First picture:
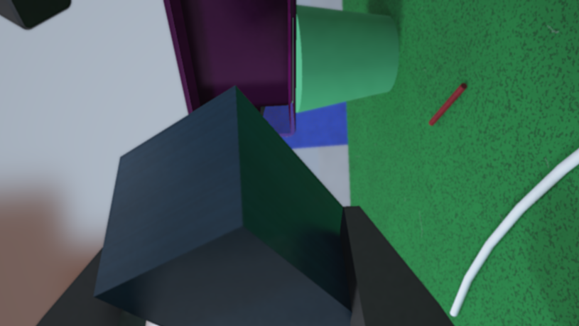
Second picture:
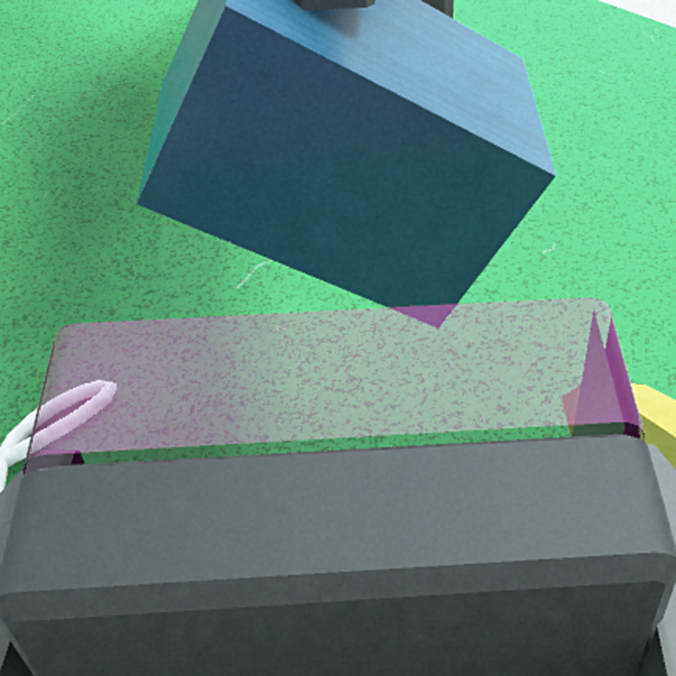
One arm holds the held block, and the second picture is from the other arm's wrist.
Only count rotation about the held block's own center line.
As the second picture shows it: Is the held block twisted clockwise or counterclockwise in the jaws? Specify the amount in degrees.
Clockwise, 31°
